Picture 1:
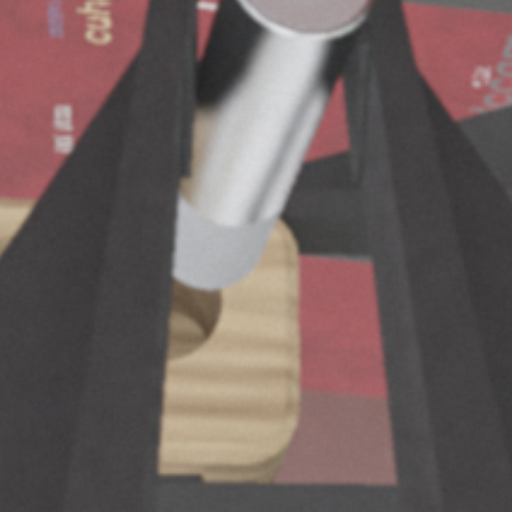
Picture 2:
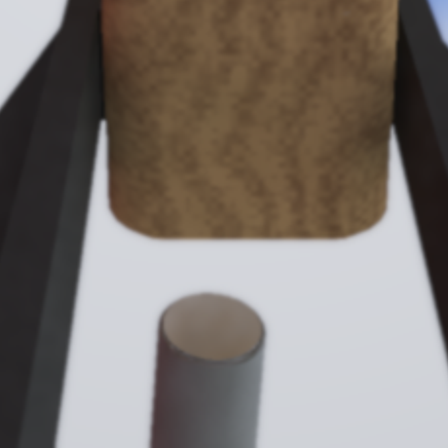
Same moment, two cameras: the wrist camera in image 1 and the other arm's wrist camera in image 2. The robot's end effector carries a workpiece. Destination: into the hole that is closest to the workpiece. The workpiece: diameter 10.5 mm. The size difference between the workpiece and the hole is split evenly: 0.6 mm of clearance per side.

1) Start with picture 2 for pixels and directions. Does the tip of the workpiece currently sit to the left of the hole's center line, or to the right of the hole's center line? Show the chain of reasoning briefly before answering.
Tip at (212, 324), hole at (222, 151)
Gap along the axis ≈ 16.6 mm
Pushed straight in, it lands at (212, 174)
Its miss has a component of 10.1 px to the left
Scale that way ≈ 10.7 px/mm
Offset = 10.1 / 10.7 = 0.9 mm
Answer: left

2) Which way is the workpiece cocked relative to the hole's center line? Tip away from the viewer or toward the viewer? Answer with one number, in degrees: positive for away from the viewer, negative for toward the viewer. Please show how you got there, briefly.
Tip at (212, 324)
10 mm back along its center line: (205, 417)
If it were straight, that would be at (212, 409)
The difference has a component of 9.1 px toward the viewer
At about 8.69 px/mm, that's 9.1 / 8.69 = 1.0 mm
Its back end leans asin(1.0 / 10) = 6° that way, so its tip points away from the viewer
Answer: 6

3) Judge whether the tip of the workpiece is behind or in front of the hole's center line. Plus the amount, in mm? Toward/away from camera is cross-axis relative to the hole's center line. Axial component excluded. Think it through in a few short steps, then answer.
Picture 2: tip at (212, 324), hole at (222, 151)
Picture 1: tip at (208, 233), hole at (165, 299)
Let g be the gap along the axis, d the offset away from picture 2's camera, and s the offset to the right in picture 2
s ≈ -0.9 mm
In picture 2 it looks 15.6 mm out along the axis: 0.82 g - 0.58 d = 15.6
In picture 1 it looks 3.5 mm across the axis (right is positive): -1.0 d + 0.02 s = 3.5
Solving: g = 16.5 mm, d = -3.5 mm
Answer: 3.5 mm in front
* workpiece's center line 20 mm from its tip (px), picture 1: (245, 131)
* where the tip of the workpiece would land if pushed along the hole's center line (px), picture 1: (200, 291)
